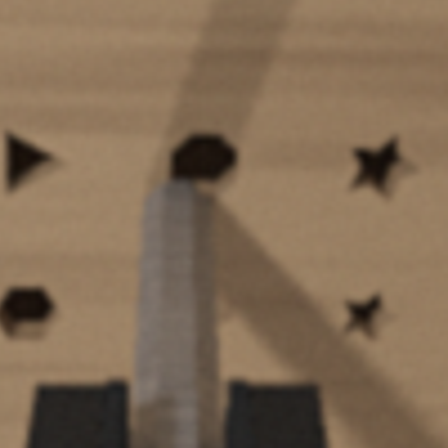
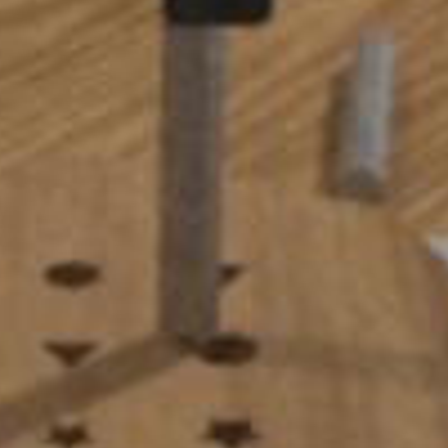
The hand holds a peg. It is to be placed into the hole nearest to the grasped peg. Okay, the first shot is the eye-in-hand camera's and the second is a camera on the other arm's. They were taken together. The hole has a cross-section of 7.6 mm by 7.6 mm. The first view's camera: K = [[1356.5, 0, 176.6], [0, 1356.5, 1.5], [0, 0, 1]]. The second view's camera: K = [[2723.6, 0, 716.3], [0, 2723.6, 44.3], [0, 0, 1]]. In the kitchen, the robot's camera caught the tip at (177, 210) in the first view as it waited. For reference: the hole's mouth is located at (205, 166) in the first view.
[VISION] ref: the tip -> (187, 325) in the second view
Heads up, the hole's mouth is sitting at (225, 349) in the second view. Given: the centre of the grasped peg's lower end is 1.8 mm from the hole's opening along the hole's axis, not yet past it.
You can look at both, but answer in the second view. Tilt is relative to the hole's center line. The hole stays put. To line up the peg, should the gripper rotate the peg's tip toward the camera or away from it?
Rotate the tip 2.4° away from the camera.
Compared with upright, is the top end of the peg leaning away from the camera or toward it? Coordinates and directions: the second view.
away
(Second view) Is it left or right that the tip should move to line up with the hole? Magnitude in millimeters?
right, 4.7 mm
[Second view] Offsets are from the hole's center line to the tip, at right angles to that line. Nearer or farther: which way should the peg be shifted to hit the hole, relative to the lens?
Nearer
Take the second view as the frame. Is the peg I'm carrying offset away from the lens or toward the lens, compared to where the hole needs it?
It's offset away from the lens.
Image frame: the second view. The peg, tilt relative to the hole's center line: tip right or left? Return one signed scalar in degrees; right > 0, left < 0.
0.2
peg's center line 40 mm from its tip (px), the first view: (177, 437)
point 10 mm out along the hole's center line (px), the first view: (211, 208)
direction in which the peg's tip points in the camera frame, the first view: [0.00, -0.31, 0.95]
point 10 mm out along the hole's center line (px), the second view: (227, 278)
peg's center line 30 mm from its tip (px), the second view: (192, 101)
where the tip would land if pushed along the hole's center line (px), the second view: (187, 337)
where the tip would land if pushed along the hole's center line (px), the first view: (176, 203)
